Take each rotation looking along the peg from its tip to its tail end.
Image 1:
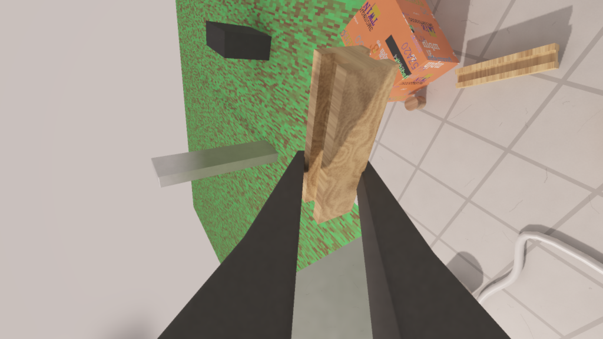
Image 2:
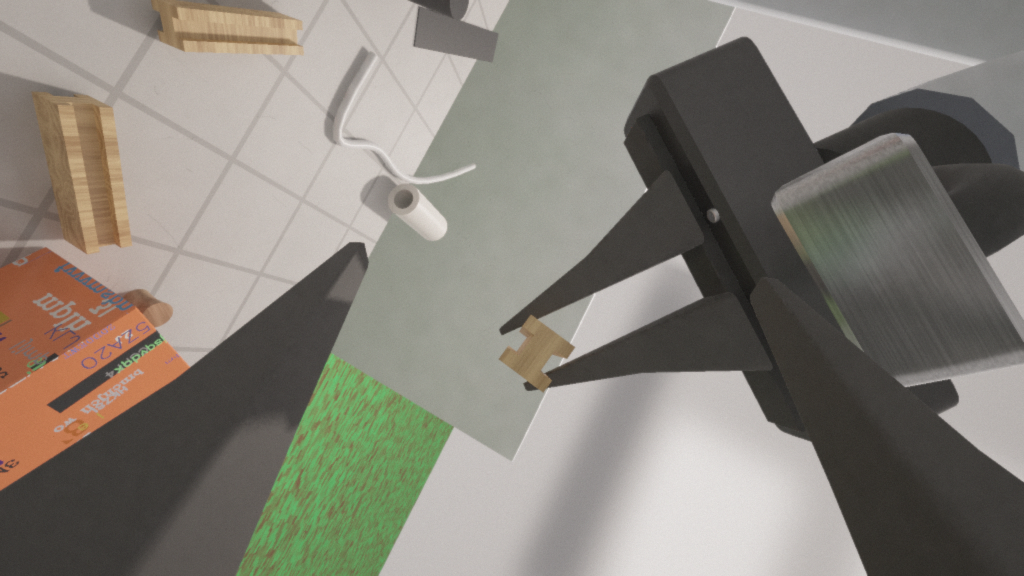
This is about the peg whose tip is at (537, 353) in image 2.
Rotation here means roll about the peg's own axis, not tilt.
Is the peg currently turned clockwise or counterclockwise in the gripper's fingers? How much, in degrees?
29° counterclockwise
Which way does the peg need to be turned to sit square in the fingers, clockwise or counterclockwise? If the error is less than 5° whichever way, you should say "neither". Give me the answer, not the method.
clockwise
